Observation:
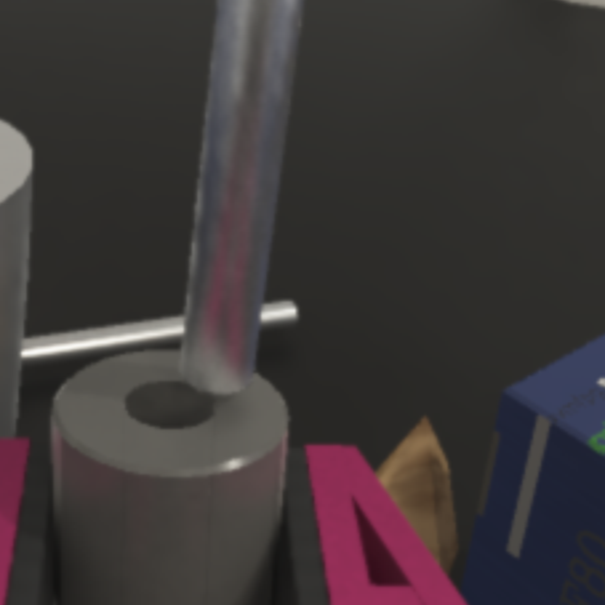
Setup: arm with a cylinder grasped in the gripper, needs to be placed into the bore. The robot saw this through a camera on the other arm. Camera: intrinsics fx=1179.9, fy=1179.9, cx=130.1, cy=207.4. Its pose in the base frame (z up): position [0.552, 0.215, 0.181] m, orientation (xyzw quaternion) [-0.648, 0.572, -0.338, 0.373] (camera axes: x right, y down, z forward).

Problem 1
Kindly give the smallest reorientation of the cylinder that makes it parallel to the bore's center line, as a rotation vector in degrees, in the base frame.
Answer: [-3, 4, 0]
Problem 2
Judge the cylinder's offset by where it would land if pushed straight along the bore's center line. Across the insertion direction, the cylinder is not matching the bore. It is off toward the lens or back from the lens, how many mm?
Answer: Back from the lens, 2.1 mm.
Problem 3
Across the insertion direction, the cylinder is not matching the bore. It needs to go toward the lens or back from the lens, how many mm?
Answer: Toward the lens, 2.1 mm.
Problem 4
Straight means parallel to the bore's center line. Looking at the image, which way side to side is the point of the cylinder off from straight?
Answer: Left
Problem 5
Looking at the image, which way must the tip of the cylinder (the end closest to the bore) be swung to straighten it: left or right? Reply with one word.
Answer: right
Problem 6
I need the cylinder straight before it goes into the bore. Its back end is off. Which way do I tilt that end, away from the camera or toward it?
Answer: Away from the camera.
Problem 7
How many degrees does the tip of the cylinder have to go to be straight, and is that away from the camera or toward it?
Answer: 4°, toward the camera
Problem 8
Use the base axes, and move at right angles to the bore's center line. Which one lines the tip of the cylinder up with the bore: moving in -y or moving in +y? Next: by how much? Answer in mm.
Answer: +y, 3.2 mm
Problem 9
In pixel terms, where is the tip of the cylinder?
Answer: [215, 381]
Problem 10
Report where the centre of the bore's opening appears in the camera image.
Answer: [170, 404]
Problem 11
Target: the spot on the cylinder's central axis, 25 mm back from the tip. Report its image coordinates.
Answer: [251, 73]
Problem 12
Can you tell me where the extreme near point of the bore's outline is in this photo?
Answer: [168, 429]
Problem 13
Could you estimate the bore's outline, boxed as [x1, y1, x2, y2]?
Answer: [124, 380, 216, 429]
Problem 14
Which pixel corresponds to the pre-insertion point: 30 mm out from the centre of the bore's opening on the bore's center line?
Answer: [183, 11]
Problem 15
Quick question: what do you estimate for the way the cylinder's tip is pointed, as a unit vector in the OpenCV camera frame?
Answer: [-0.07, 0.90, 0.43]
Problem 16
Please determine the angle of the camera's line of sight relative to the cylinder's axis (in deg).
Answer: 56°
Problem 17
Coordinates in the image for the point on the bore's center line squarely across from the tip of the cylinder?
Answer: [170, 393]
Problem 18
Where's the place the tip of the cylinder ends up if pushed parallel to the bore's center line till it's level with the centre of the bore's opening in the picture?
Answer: [214, 392]
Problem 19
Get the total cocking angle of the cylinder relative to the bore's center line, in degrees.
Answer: 5°
